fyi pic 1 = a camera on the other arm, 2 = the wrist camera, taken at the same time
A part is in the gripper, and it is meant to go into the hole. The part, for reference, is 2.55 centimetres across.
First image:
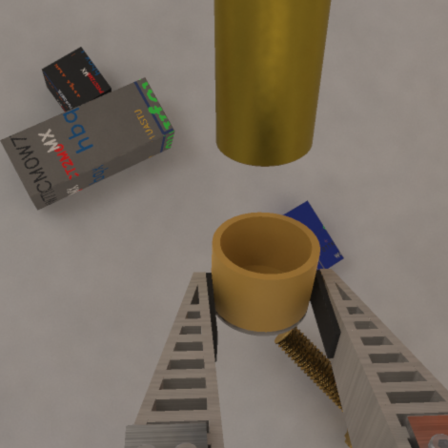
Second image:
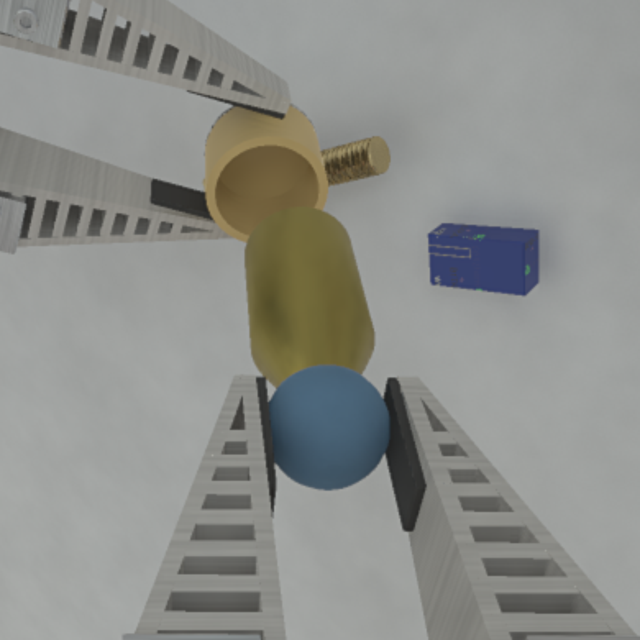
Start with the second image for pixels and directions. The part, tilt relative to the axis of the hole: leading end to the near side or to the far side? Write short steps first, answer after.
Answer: If it were straight, the part would be seen about 34° from end-on
It's seen about 31° from end-on
Its rear end leans 34 - 31 = 3° to the near side, so its leading end points to the far side
Answer: far side

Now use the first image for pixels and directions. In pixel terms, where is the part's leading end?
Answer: (263, 141)

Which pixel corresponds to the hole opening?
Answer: (265, 243)

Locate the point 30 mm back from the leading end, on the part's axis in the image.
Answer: (270, 22)

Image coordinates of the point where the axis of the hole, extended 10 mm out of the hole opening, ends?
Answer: (269, 216)

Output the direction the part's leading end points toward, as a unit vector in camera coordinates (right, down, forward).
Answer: [0.05, 0.72, 0.69]

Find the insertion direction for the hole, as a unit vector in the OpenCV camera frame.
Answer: [0.00, 0.74, 0.67]

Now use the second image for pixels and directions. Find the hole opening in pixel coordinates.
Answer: (266, 193)

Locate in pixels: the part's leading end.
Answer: (297, 254)

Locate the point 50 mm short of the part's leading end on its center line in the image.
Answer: (319, 386)

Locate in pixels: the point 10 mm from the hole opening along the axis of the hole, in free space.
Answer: (269, 212)

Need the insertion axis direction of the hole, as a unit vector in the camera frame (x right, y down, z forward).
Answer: [-0.01, -0.66, 0.75]

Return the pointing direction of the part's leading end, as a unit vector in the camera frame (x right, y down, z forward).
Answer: [0.00, -0.62, 0.79]

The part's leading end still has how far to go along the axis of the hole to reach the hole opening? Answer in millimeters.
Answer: 31.4 mm

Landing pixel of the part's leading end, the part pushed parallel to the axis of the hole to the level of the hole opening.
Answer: (286, 188)

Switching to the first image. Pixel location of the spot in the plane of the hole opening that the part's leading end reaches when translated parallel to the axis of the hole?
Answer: (254, 234)

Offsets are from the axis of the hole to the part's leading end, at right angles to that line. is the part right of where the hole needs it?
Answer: no

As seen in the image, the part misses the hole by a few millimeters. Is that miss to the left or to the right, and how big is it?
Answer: To the left, 3.8 mm
